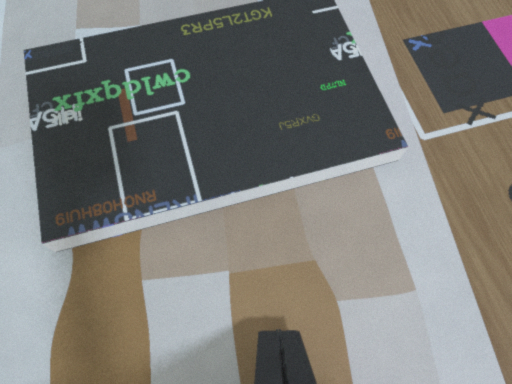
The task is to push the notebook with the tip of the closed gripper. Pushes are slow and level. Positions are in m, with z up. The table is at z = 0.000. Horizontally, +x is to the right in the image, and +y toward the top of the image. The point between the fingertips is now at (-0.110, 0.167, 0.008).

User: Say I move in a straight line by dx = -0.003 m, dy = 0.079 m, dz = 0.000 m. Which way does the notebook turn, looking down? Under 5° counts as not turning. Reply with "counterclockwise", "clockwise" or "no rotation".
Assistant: counterclockwise

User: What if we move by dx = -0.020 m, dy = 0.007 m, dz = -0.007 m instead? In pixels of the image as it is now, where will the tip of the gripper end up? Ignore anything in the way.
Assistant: (223, 317)

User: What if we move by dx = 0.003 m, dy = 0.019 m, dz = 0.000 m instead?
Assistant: (286, 283)
